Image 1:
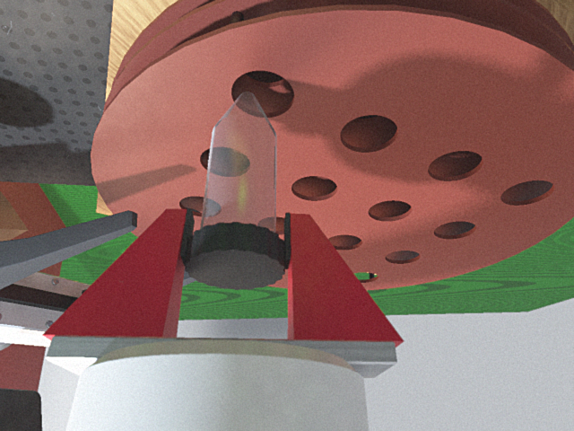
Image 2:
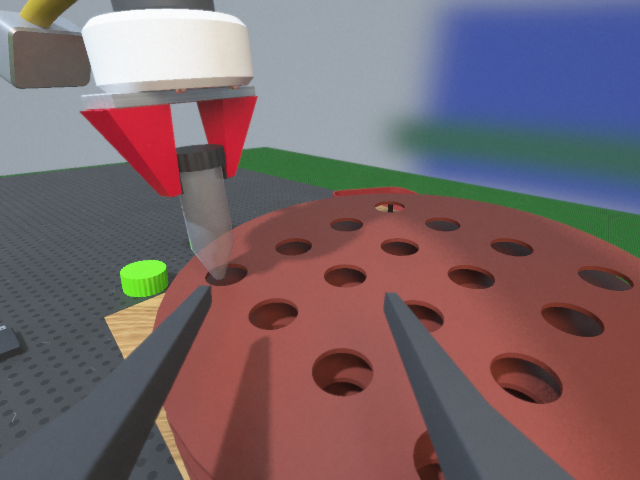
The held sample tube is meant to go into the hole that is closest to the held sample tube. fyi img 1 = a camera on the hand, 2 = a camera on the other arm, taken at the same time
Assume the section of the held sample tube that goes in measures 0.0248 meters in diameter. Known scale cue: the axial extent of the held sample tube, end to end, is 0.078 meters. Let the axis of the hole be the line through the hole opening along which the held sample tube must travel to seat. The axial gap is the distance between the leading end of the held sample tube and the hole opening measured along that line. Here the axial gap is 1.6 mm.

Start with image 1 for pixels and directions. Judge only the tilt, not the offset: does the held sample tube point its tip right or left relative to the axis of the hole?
Left
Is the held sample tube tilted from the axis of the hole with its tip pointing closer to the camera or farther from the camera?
Farther
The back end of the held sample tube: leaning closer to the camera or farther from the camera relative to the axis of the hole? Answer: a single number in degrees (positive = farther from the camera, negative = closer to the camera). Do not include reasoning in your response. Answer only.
-3
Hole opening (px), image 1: (262, 95)
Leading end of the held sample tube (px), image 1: (247, 97)
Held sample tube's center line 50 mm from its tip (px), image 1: (240, 197)
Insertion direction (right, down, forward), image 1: [0.04, -0.88, 0.48]
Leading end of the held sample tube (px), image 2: (219, 277)
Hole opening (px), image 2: (226, 274)
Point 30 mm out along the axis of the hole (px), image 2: (218, 231)
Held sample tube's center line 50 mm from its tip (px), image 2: (203, 199)
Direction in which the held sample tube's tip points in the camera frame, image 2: [0.06, 0.92, 0.40]
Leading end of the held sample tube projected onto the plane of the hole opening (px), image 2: (219, 279)
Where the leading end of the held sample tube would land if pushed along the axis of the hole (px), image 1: (247, 94)
